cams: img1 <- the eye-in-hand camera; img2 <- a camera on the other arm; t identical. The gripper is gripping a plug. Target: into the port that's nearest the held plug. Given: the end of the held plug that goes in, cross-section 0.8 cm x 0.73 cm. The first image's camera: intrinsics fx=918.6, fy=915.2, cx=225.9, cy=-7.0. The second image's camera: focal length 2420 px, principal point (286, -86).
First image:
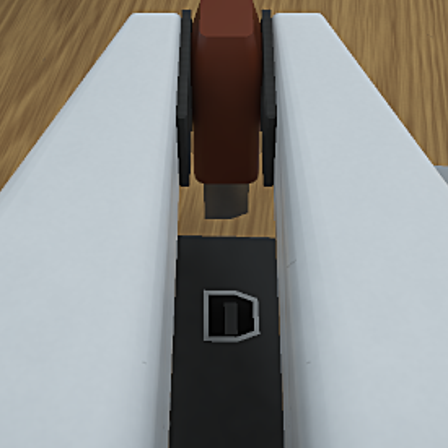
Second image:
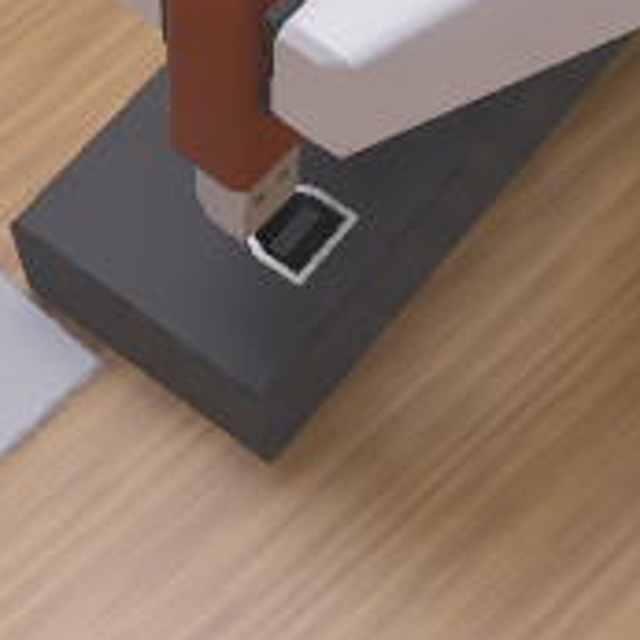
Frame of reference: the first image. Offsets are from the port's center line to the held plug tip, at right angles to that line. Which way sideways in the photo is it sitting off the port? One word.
left

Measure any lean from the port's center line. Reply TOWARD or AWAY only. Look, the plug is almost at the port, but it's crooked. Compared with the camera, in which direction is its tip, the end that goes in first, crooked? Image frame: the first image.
AWAY

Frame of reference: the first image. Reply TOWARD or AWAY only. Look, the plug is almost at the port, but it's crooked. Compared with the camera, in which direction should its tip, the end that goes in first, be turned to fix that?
TOWARD

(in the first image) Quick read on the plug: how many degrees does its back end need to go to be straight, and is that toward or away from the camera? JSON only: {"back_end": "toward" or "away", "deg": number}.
{"back_end": "away", "deg": 5}

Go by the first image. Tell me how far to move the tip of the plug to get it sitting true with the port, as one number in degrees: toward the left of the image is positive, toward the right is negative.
3°

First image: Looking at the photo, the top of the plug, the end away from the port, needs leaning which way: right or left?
right

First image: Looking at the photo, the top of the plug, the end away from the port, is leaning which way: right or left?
left

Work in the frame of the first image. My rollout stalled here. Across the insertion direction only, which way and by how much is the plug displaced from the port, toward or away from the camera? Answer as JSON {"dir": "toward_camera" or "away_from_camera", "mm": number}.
{"dir": "away_from_camera", "mm": 8.2}
